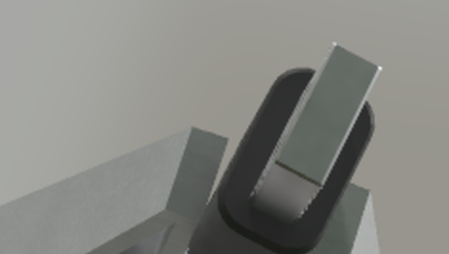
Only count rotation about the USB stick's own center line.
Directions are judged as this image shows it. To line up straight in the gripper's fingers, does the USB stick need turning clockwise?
no

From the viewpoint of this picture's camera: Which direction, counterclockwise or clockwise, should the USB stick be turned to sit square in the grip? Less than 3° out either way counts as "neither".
counterclockwise

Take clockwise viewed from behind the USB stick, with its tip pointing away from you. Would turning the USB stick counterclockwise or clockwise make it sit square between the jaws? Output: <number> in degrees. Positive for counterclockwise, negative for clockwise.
-8
